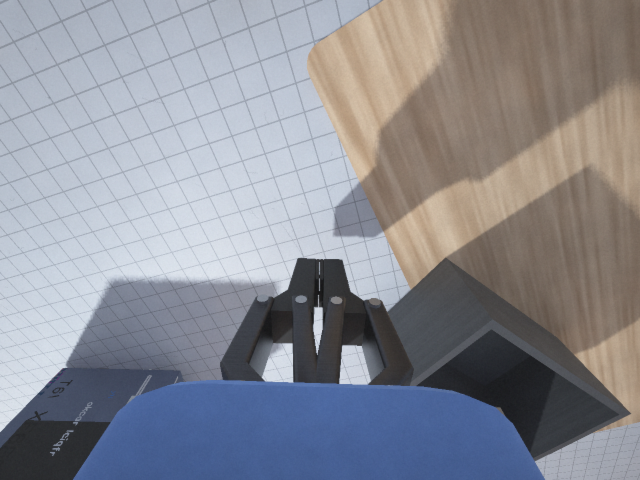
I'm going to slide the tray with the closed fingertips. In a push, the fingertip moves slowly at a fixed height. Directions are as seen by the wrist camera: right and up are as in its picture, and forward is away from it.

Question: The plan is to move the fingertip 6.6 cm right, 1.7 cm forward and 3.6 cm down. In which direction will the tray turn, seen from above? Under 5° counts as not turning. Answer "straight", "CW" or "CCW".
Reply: straight

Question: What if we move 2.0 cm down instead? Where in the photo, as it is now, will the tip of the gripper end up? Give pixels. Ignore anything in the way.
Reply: (319, 310)
